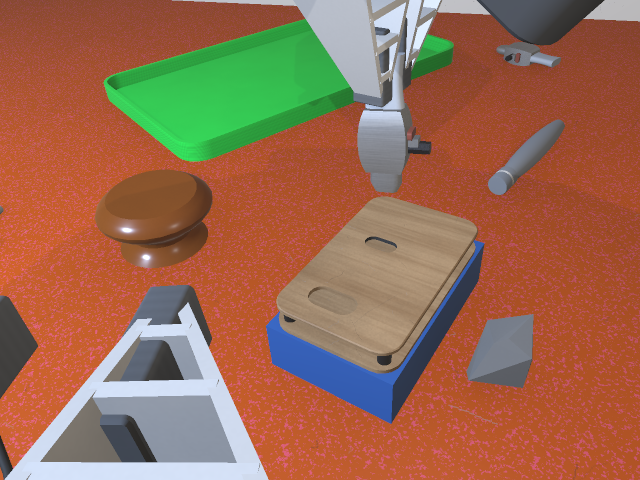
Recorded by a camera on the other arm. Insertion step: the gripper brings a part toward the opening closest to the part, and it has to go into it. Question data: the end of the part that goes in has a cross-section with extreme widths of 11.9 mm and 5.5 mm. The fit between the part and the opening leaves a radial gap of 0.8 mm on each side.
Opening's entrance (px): [380, 244]
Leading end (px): [386, 190]
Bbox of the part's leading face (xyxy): [375, 187, 397, 192]
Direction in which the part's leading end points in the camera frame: [0.08, 0.85, 0.52]
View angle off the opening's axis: 51°
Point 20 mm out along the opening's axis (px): [381, 203]
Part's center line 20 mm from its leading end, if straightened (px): [387, 142]
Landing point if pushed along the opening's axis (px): [385, 238]
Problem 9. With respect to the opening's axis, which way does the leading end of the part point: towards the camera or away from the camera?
Towards
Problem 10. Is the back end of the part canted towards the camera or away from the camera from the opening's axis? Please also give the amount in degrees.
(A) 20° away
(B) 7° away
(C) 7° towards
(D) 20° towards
B
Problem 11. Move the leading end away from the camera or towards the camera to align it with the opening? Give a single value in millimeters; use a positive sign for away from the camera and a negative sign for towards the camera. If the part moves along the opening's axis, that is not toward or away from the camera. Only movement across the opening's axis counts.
-3.7
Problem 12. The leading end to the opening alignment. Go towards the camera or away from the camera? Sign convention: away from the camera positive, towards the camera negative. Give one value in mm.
-3.7
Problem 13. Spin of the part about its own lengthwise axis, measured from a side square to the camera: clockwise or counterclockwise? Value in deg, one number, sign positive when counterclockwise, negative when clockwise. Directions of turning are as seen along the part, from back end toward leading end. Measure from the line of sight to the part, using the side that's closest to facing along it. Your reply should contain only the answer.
-14
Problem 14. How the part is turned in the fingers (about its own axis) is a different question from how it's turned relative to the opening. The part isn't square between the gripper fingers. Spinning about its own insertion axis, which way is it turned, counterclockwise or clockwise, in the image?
counterclockwise
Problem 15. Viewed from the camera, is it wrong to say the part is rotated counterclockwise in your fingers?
No
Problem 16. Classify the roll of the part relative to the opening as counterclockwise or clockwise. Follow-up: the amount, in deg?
14° counterclockwise
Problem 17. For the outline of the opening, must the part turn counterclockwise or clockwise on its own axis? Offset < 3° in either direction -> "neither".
Clockwise
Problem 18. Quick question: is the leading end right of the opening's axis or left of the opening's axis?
Right
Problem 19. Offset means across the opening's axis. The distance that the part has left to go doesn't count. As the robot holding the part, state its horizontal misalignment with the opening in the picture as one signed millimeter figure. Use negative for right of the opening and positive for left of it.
-1.8 mm
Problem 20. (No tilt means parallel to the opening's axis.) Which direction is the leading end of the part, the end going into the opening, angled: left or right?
right
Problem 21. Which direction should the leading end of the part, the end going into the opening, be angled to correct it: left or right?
left
